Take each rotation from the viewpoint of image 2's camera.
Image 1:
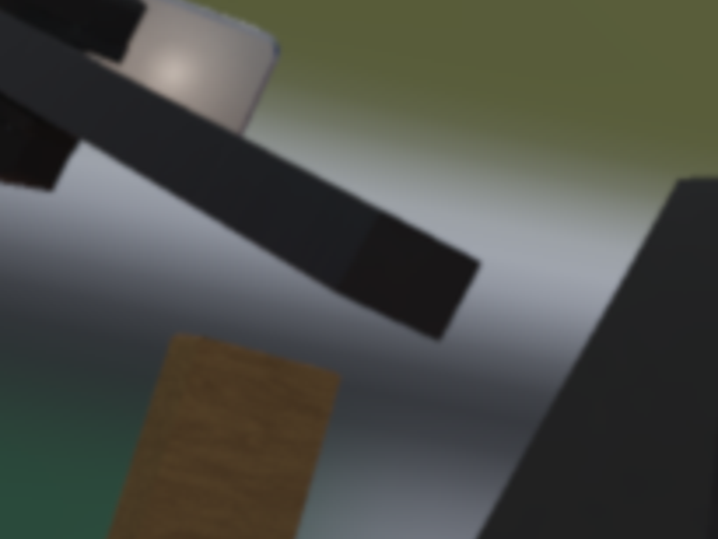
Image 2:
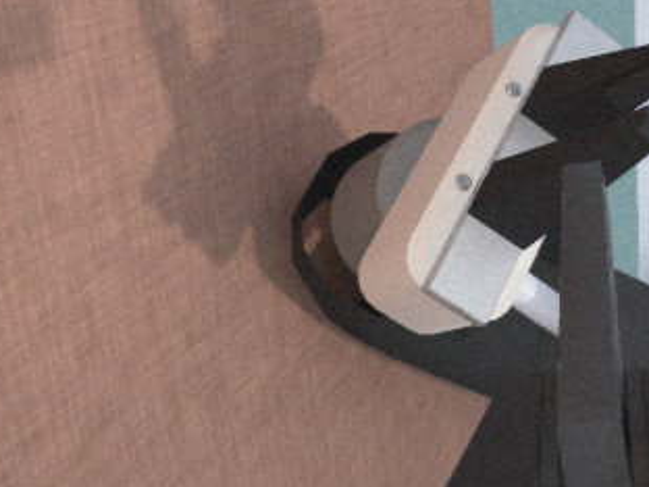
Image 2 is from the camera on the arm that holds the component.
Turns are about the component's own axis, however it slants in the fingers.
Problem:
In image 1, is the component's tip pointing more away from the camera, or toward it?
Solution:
toward
